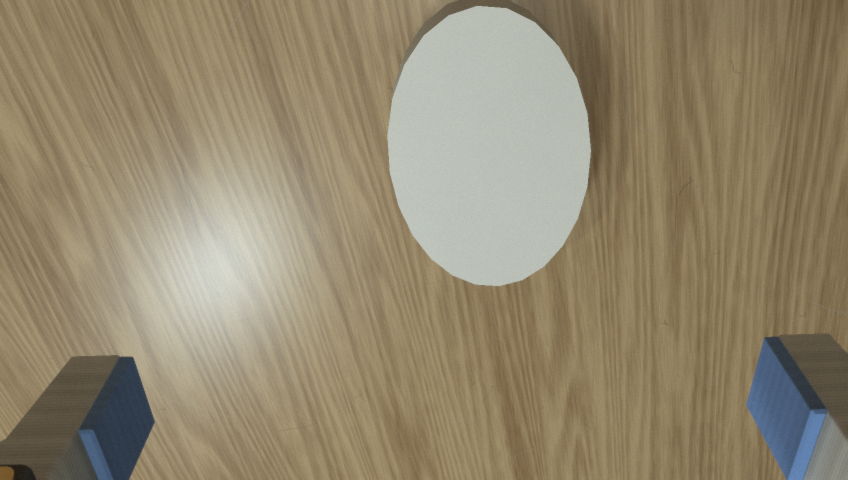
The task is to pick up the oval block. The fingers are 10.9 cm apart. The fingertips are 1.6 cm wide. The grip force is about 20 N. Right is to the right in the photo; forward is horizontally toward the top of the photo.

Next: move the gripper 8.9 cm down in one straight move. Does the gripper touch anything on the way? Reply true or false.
false
